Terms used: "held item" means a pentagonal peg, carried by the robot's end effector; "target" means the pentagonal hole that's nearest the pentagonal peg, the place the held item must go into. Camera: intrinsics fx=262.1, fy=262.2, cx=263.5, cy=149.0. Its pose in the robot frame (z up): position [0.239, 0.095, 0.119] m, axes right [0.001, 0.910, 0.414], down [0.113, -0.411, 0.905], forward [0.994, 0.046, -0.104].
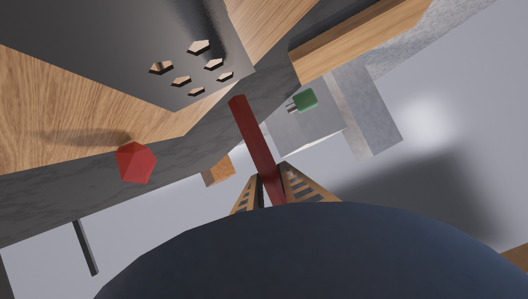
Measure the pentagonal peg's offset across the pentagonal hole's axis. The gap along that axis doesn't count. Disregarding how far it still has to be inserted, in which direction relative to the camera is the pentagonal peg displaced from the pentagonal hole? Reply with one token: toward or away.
away

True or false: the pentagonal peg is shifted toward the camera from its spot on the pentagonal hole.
False

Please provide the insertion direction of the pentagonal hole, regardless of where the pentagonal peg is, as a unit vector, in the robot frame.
[0.00, 0.00, -1.00]

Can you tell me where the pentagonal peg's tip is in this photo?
(236, 99)

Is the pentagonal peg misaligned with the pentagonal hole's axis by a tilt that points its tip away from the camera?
yes

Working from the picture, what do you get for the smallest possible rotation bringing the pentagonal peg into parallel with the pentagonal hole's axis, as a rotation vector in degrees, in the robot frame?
[-1, 5, 0]

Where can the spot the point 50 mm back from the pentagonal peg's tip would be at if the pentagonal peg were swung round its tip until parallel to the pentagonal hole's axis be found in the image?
(268, 168)

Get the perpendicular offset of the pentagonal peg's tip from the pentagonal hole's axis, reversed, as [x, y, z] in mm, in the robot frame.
[-5.0, -0.8, 0.0]

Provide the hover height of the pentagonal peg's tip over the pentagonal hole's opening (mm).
15 mm

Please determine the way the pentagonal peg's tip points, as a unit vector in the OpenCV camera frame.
[-0.40, -0.90, 0.19]
